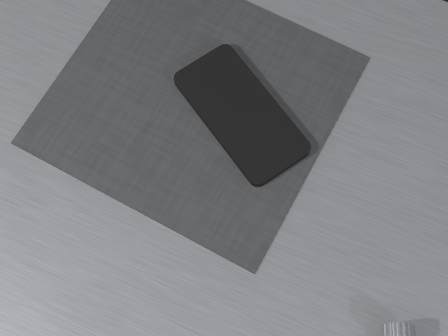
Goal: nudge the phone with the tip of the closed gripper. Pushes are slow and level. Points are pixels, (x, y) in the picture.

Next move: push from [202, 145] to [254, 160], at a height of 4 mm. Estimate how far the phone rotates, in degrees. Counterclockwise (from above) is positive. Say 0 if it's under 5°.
16
